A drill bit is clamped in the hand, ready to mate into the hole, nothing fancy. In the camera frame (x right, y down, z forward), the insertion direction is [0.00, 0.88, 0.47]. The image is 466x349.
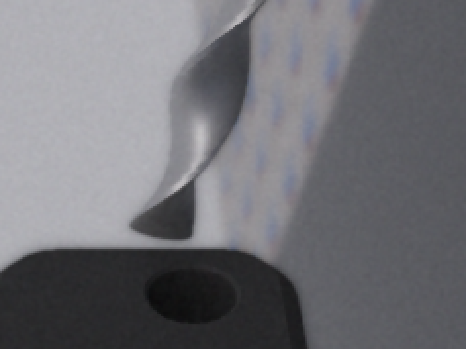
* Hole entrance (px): (192, 292)
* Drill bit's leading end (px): (160, 231)
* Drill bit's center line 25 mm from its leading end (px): (237, 8)
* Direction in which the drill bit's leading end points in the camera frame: [-0.26, 0.84, 0.48]
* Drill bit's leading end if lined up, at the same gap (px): (192, 279)
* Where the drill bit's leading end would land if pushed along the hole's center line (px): (160, 242)

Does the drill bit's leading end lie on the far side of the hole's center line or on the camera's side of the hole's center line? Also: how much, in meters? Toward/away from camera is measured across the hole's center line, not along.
Far side, 0.0078 m

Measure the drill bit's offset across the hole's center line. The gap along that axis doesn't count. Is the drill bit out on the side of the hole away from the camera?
Yes

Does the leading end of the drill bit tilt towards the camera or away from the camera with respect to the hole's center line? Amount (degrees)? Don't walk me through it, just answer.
Away, 1°

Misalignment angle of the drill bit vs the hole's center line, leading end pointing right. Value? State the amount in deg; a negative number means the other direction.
-15

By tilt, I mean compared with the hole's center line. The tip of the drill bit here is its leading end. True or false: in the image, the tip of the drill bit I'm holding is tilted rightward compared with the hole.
False

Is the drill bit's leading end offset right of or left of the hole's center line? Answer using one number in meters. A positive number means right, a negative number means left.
-0.0031

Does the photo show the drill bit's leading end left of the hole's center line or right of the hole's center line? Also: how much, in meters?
Left, 0.0031 m
